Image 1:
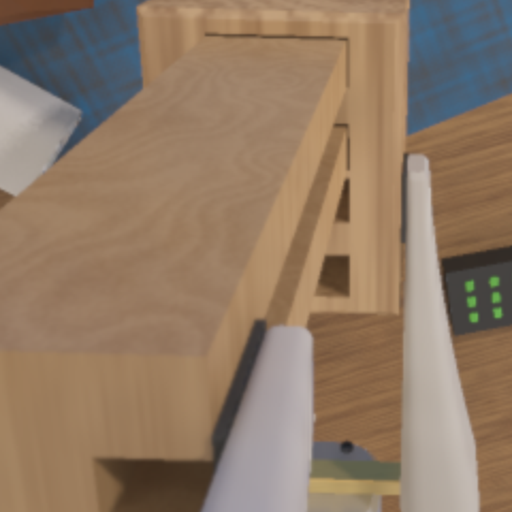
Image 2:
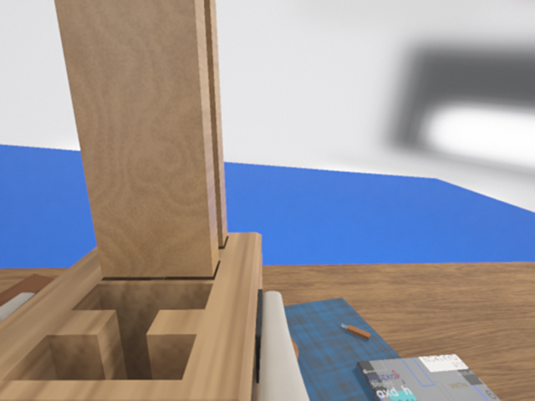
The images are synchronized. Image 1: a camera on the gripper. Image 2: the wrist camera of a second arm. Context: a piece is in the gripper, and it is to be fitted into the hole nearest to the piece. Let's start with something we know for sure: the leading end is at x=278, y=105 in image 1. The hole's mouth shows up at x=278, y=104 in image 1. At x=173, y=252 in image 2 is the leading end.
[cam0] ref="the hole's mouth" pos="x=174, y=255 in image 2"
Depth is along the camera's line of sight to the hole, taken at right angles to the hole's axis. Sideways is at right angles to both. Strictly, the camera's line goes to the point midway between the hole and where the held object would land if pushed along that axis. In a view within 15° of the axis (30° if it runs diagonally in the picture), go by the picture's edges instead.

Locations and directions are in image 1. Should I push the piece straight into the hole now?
Yes. It's lined up and straight, so guide it straight in.
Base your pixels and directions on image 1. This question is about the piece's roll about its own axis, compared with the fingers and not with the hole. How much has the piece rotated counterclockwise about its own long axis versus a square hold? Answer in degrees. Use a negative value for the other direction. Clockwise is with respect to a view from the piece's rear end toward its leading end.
0.0
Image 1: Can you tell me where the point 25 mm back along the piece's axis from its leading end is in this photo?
x=259, y=136
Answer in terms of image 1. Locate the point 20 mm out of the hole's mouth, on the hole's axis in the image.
x=264, y=128
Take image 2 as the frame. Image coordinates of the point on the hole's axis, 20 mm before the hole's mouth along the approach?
x=169, y=207
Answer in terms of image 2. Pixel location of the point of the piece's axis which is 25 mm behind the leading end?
x=167, y=191
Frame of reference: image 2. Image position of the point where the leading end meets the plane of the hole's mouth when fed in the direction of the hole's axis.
x=174, y=255
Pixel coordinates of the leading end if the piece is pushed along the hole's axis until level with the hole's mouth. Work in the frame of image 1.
x=278, y=104
